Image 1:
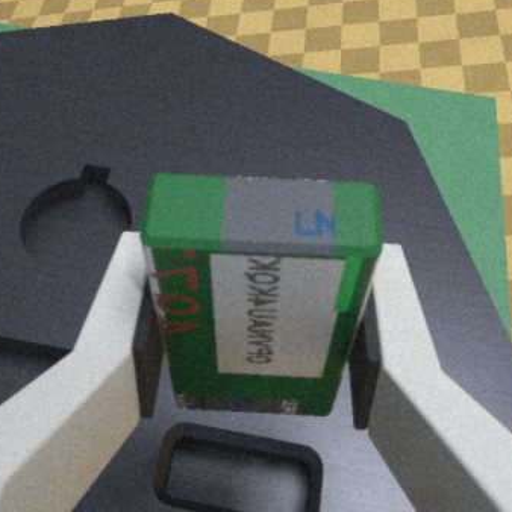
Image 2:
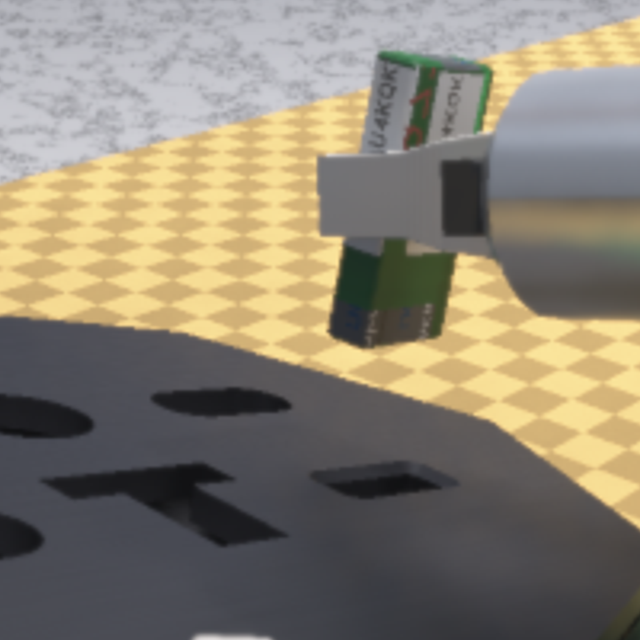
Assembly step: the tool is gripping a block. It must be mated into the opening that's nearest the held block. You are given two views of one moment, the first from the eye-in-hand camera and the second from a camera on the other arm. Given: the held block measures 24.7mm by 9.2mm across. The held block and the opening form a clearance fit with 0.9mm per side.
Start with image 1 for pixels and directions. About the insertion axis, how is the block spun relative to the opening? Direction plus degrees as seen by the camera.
CCW 7°

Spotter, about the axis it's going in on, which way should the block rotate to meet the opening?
Clockwise

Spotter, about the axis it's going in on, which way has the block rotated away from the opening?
Counterclockwise

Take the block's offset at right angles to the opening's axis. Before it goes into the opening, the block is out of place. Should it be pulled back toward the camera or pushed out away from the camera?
Pulled back

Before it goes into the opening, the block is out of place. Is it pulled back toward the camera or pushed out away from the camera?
Pushed out

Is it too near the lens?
No

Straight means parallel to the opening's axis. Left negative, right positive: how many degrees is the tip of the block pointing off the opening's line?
2°

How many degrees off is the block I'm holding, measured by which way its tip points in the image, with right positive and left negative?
2°

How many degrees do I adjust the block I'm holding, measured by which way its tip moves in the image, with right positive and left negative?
-2°

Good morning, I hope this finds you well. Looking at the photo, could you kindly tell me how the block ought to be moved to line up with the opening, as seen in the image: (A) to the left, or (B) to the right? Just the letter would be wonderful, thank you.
A
